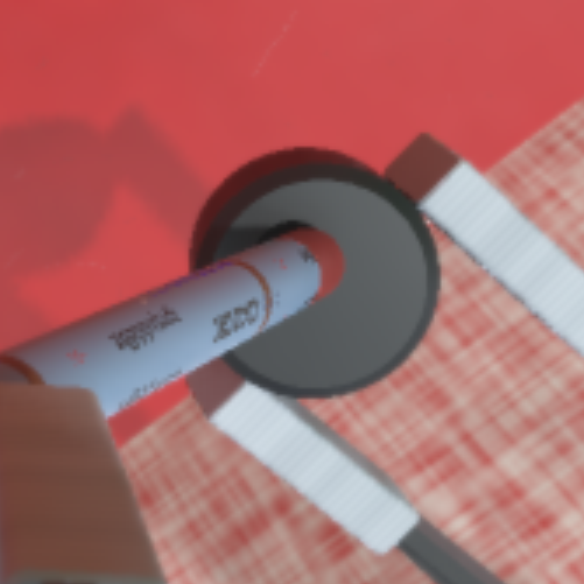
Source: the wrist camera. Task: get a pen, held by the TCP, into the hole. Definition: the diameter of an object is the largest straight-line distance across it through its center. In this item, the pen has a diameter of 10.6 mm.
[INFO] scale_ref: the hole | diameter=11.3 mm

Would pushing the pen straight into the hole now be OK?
No. Swing the pen's rear end 22° to the right, pivoting on its leading end. Move the pen 2.4 mm to the left. Then push it straight in.
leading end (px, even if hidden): (310, 263)
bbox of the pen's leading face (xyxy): [281, 234, 339, 291]
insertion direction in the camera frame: [0.14, -0.23, 0.96]
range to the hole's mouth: 24.4 cm
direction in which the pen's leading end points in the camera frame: [0.50, -0.19, 0.85]

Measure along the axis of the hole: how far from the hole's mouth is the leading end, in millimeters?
Hard to tell when looking along the axis: probably 0 to 17 mm. A side view would settle it.
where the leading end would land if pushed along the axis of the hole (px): (307, 259)
